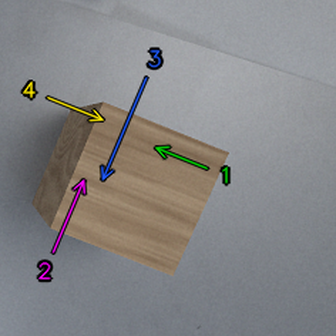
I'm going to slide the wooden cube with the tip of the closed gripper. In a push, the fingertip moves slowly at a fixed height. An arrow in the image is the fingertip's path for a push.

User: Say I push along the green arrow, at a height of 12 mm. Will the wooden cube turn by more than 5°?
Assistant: Yes.
